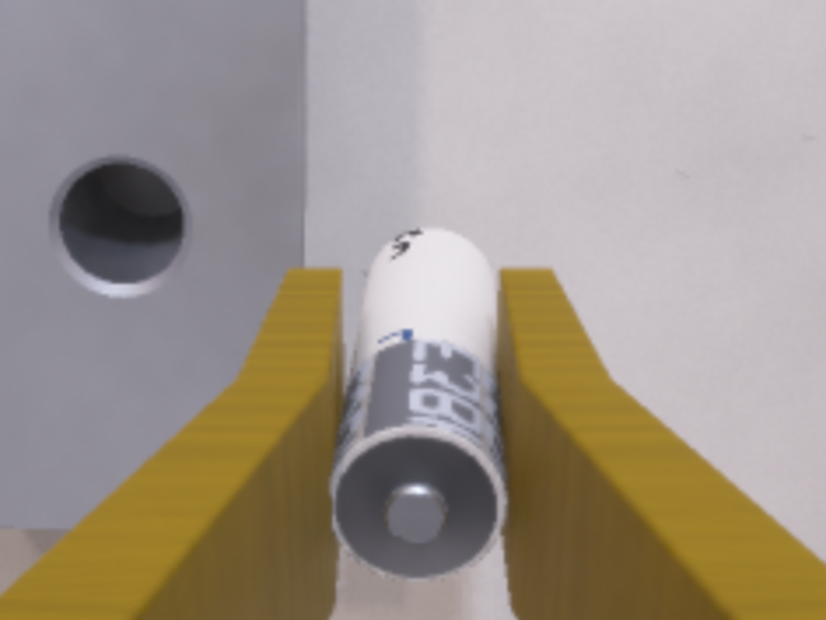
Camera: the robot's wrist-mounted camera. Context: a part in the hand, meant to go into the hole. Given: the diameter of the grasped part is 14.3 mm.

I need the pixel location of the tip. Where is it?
(430, 287)
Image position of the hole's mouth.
(120, 227)
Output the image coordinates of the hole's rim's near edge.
(124, 165)
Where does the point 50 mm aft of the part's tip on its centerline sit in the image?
(416, 509)
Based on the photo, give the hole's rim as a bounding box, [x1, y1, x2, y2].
[57, 166, 183, 287]
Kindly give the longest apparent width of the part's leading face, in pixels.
126 px
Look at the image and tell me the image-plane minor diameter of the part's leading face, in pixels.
117 px
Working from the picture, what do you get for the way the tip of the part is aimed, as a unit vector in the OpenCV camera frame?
[0.04, -0.35, 0.94]
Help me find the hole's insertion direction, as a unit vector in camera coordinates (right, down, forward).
[-0.06, -0.34, 0.94]
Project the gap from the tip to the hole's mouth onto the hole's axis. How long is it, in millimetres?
5.4 mm
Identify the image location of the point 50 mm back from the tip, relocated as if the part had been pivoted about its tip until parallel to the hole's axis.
(479, 504)
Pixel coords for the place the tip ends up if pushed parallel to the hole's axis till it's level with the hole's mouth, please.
(427, 272)
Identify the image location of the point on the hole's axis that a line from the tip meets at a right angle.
(113, 241)
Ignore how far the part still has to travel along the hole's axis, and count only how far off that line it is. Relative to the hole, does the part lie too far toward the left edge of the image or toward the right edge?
It lies too far toward the right edge.
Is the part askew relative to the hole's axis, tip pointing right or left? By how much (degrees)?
Right, 6 degrees
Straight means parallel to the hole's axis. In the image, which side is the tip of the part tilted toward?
Right
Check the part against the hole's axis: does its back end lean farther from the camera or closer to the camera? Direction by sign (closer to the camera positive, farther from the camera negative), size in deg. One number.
-1
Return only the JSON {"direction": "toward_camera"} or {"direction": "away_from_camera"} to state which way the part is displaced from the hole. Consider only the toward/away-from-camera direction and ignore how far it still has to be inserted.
{"direction": "away_from_camera"}
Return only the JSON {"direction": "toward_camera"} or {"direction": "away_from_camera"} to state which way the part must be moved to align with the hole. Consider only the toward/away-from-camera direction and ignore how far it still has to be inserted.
{"direction": "toward_camera"}
